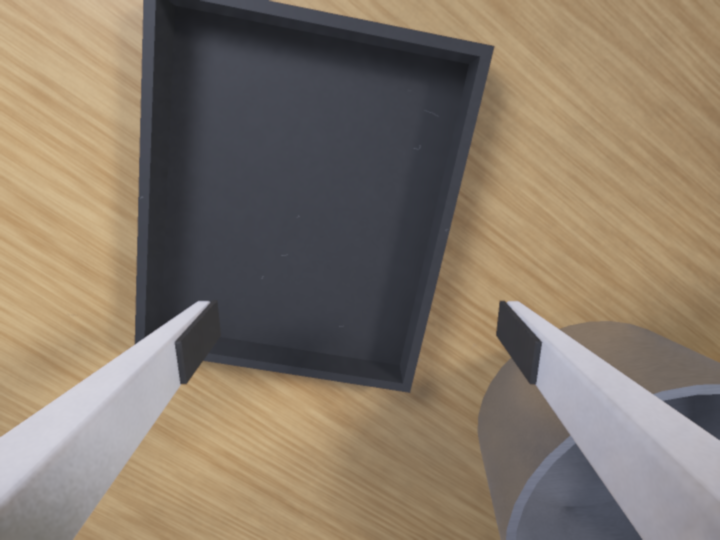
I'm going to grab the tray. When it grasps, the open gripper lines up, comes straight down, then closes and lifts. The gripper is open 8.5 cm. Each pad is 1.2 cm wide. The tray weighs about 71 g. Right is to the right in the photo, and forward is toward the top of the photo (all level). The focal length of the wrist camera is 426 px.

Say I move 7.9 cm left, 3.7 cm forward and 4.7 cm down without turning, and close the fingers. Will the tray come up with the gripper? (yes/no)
yes

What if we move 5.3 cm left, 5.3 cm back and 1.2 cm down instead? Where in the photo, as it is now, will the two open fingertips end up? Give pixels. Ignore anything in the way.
[99, 437] and [329, 437]

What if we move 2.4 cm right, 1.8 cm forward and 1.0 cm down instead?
[298, 250] and [566, 251]

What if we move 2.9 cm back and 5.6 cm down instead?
[264, 326] and [452, 326]

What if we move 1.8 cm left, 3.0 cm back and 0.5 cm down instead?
[179, 392] and [430, 392]

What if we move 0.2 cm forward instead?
[219, 311] and [497, 311]

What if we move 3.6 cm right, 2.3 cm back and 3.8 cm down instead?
[342, 332] and [550, 332]

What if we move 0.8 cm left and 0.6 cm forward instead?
[189, 299] and [471, 300]

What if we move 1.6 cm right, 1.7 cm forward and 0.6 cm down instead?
[273, 257] and [548, 257]
